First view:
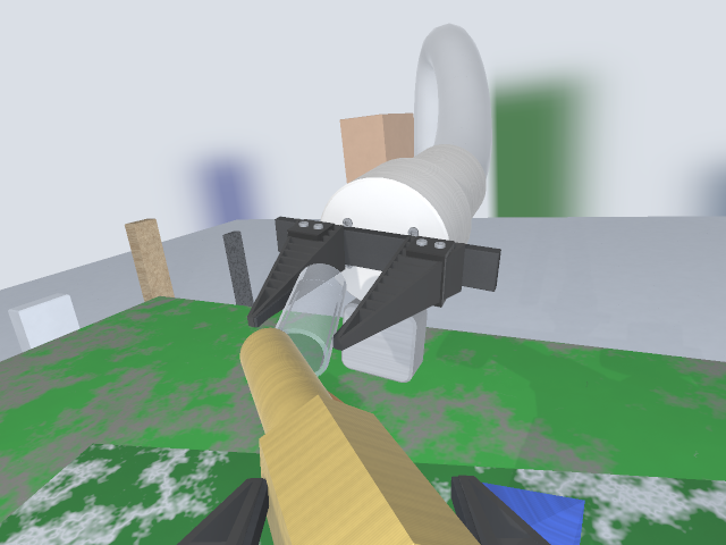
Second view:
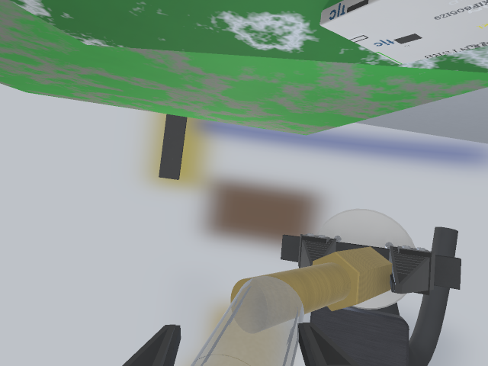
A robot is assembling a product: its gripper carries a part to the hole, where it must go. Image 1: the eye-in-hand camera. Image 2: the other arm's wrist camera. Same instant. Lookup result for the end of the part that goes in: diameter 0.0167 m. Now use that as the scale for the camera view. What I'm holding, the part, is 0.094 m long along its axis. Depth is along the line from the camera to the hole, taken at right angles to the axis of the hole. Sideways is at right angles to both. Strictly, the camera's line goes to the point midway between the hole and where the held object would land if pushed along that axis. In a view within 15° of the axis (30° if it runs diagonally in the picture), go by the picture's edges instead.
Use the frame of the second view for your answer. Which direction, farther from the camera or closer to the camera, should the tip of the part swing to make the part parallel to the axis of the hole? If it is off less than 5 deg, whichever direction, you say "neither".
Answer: neither

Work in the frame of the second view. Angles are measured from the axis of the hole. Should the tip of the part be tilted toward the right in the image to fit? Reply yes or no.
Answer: yes

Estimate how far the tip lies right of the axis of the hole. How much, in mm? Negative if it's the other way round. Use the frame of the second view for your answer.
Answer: -6

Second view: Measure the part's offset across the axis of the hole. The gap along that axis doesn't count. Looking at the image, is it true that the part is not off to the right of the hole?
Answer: Yes

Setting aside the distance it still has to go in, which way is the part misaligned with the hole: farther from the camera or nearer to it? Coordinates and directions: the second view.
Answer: Farther

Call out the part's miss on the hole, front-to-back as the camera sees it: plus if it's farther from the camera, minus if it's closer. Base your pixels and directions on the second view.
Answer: +7 mm
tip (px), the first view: (267, 353)
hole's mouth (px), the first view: (298, 355)
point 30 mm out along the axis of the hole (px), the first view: (273, 425)
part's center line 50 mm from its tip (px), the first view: (312, 441)
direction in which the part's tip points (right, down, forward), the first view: [-0.37, -0.20, 0.91]
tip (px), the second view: (247, 305)
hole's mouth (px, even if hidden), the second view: (269, 308)
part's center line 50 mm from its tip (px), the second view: (327, 283)
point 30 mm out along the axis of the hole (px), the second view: (287, 264)
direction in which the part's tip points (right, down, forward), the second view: [-0.71, -0.09, -0.70]
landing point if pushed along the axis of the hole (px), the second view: (243, 313)
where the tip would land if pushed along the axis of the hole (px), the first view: (271, 344)
